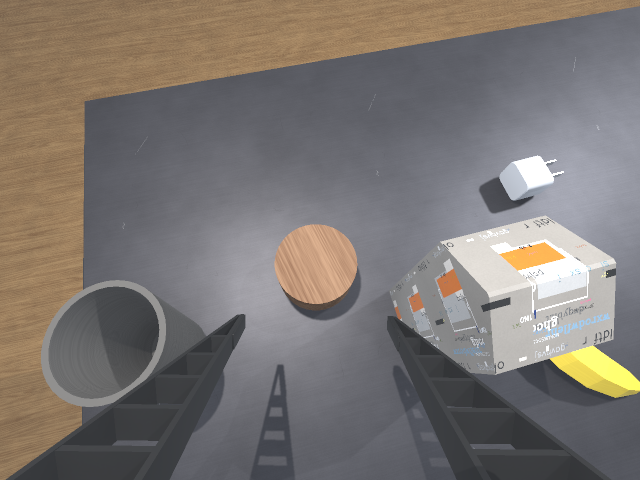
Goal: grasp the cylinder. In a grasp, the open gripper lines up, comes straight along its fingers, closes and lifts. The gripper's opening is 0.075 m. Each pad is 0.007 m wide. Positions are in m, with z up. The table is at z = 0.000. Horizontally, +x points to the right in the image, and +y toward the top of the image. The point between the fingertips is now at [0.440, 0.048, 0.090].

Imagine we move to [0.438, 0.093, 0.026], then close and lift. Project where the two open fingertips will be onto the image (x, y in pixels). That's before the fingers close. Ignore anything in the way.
[265, 269] and [363, 271]

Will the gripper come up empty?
No

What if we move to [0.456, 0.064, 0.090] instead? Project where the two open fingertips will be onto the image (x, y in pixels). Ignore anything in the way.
[278, 290] and [415, 292]

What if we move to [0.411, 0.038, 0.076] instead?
[198, 341] and [333, 343]
